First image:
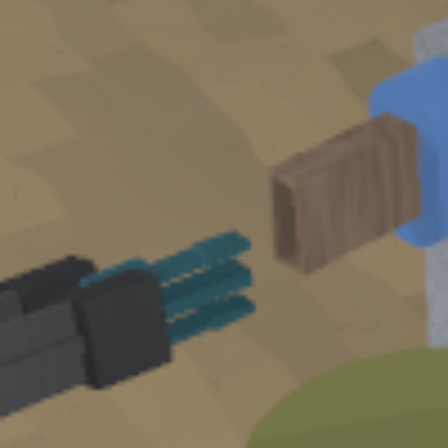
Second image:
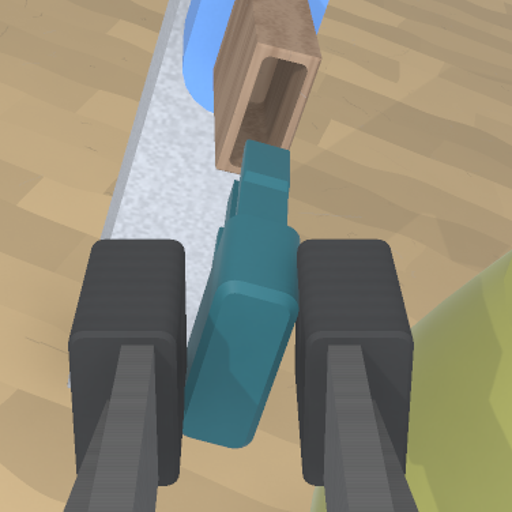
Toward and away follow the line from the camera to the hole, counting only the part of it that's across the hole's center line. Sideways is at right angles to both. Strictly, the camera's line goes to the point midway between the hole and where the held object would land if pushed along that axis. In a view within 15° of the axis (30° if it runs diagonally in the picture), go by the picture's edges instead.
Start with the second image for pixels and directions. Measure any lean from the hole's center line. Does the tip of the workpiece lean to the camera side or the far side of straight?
It leans to the far side, by 3°.
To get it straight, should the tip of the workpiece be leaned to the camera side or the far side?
Lean it 3° to the camera side.
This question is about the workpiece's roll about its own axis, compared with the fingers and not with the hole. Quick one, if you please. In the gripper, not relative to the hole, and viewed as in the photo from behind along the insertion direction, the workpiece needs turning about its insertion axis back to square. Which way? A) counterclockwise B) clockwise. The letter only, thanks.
A
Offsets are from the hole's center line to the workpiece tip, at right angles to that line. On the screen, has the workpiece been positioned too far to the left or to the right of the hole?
It has been positioned too far to the left.
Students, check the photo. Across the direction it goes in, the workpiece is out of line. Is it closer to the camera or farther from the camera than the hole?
Farther
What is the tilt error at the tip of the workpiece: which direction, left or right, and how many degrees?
Right, 6°
